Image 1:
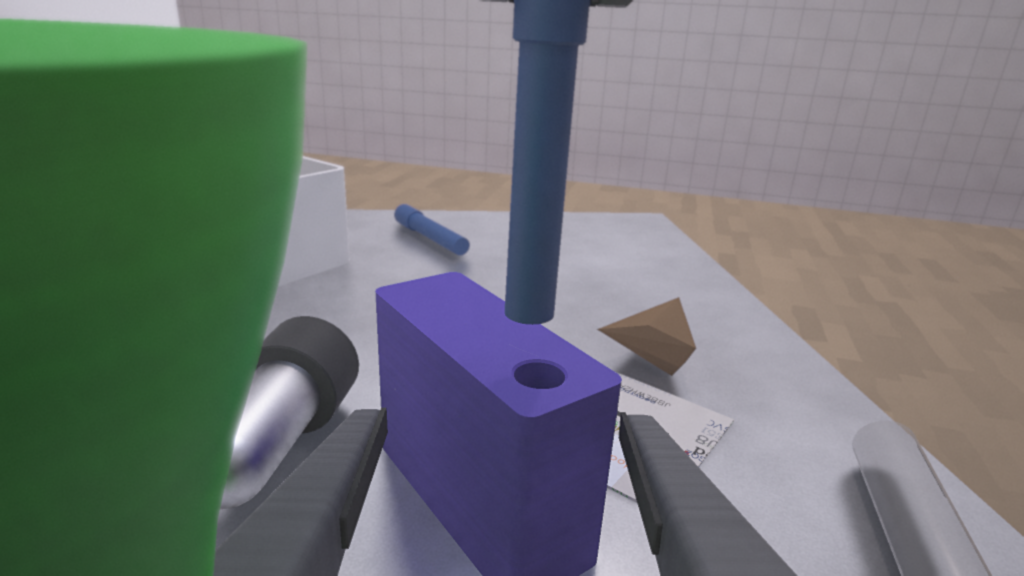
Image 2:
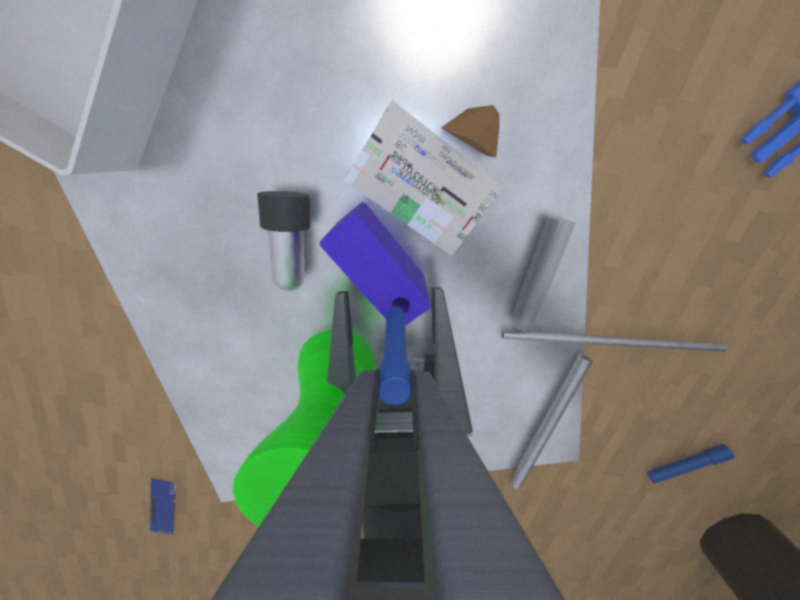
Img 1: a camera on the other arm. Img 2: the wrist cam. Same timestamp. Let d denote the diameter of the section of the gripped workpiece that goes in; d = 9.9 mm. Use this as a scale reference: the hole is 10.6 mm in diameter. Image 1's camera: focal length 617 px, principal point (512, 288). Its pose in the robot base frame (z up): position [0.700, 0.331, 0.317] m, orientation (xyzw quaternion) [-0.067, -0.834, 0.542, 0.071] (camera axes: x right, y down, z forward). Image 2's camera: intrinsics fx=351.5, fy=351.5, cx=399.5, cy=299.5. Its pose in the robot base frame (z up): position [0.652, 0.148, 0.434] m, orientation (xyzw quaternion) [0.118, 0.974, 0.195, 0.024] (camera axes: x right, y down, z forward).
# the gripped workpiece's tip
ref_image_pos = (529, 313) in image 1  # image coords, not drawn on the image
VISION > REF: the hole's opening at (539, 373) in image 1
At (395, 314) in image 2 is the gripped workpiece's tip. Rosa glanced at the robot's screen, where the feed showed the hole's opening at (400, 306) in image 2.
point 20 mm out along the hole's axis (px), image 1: (546, 284)
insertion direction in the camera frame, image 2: [0.00, -0.38, 0.92]
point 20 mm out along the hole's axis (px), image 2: (400, 321)
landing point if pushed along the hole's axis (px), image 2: (395, 305)
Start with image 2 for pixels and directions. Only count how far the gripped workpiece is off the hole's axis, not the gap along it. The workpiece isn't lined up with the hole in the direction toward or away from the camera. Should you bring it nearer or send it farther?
Farther
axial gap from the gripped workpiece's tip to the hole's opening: 13.2 mm
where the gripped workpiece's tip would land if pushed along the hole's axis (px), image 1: (525, 370)
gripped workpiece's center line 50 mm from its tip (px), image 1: (549, 41)
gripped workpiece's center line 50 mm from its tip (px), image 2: (395, 367)
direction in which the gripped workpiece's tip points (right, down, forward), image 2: [-0.01, -0.38, 0.92]
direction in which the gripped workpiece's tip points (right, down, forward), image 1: [-0.05, 0.91, 0.40]
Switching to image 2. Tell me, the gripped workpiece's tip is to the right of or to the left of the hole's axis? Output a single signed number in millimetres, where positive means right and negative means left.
-2.9
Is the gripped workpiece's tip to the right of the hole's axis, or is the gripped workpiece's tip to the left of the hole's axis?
left
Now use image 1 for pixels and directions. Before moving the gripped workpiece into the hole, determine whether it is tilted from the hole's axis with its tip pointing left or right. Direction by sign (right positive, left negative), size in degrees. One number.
-1
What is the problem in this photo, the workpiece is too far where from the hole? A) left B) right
A
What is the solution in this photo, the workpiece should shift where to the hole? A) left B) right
B
